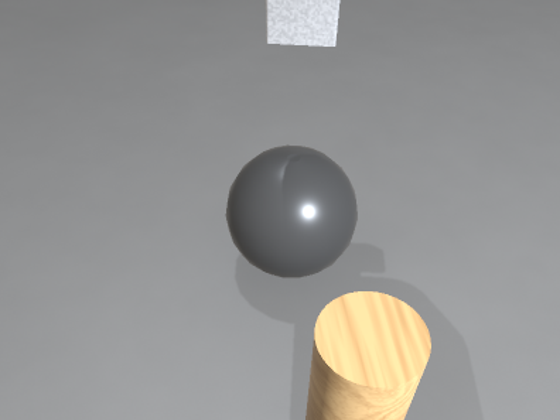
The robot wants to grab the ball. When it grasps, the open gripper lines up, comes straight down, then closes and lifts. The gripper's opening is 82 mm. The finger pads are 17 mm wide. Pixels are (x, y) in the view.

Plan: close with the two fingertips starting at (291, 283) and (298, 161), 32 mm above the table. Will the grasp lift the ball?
Yes.
